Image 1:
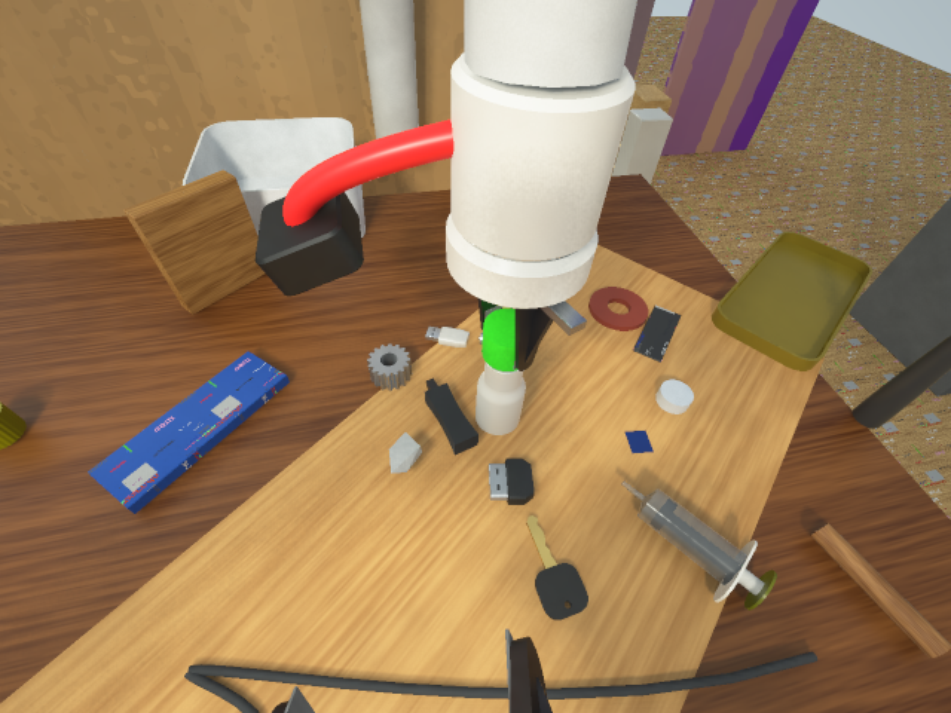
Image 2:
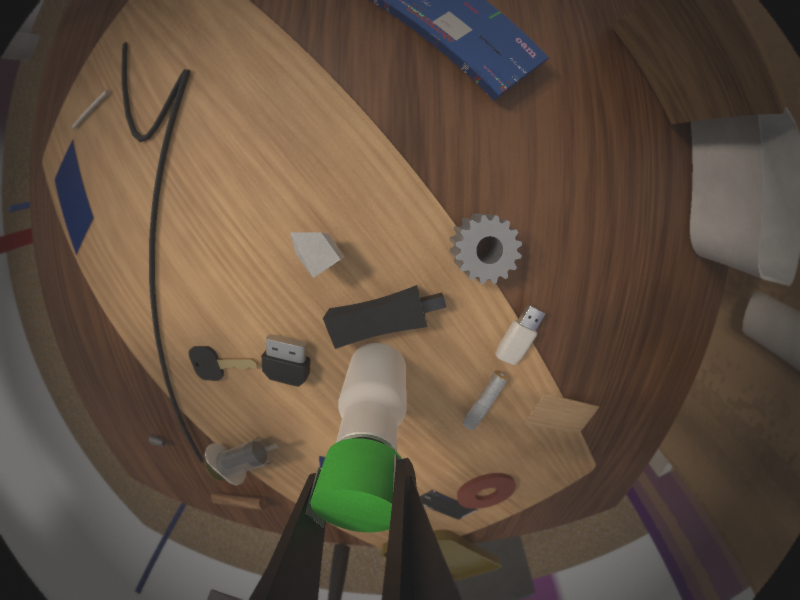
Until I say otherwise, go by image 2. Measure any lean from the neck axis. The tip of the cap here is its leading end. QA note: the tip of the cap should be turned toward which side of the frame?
Left
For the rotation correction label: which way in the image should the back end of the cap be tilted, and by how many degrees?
Right, 3°
